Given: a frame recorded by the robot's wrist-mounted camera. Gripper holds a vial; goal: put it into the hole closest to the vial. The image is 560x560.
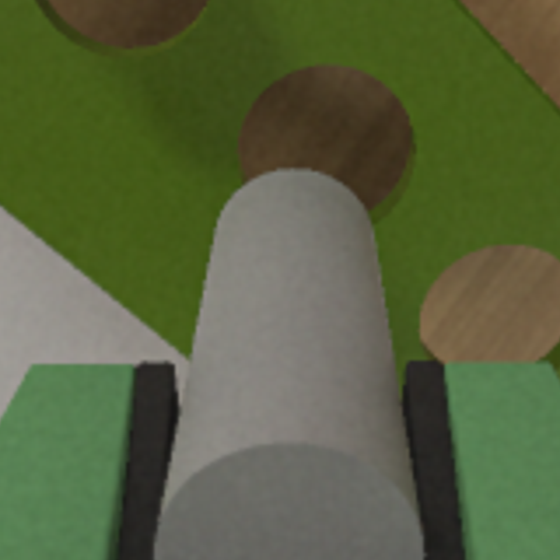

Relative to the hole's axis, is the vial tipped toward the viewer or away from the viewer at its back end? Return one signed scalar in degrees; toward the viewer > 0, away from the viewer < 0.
1
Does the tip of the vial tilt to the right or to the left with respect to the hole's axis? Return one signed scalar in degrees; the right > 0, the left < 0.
1
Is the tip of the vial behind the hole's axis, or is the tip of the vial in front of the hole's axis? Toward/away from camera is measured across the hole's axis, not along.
behind
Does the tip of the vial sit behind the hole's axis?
yes
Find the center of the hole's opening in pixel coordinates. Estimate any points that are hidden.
(326, 155)
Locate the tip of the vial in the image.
(294, 243)
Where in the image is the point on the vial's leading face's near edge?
(287, 173)
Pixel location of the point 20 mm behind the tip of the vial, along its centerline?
(292, 349)
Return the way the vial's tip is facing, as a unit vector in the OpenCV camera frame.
[0.02, -0.47, 0.88]
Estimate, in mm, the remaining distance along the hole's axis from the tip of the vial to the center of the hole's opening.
6.9 mm
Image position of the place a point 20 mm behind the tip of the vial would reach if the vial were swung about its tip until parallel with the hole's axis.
(299, 353)
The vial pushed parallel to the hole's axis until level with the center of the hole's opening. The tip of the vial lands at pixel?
(292, 214)
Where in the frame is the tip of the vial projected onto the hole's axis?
(330, 181)
